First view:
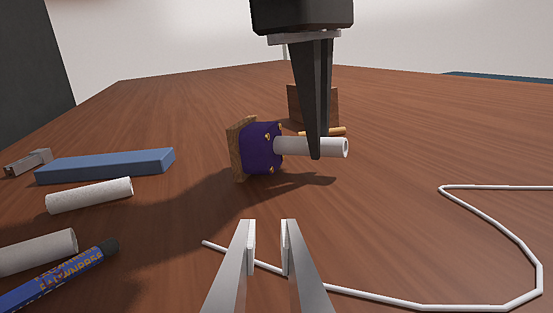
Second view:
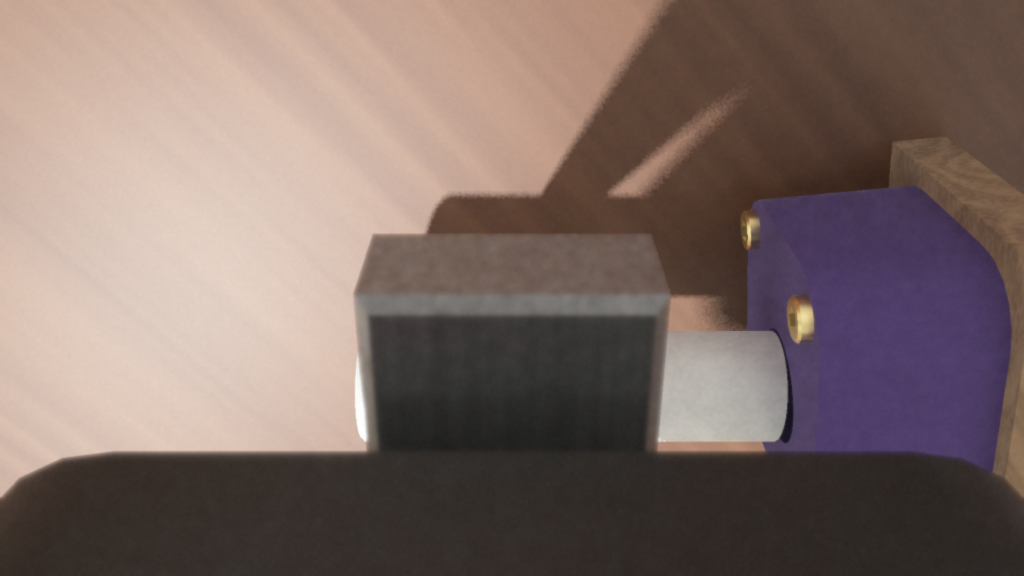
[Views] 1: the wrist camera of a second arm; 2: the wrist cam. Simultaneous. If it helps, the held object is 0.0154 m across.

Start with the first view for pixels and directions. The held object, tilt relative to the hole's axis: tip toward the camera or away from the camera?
away

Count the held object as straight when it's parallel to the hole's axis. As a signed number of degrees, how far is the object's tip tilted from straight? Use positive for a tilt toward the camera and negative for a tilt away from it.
-6°

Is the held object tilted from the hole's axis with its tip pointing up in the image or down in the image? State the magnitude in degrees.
up, 2 deg
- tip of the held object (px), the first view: [277, 145]
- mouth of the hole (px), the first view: [275, 145]
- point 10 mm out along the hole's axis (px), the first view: [287, 145]
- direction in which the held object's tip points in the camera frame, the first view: [-0.90, -0.05, 0.44]
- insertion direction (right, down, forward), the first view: [-0.94, -0.02, 0.35]
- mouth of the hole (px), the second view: [778, 385]
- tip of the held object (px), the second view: [771, 385]
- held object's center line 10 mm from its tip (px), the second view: [700, 385]
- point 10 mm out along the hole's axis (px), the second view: [706, 391]
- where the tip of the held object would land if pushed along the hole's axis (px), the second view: [778, 385]
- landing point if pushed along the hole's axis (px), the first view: [275, 145]

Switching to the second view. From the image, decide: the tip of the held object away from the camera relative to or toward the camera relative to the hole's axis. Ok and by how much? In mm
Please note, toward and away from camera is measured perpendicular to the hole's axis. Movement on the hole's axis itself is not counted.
0 mm

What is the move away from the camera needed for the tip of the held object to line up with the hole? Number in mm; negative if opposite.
0
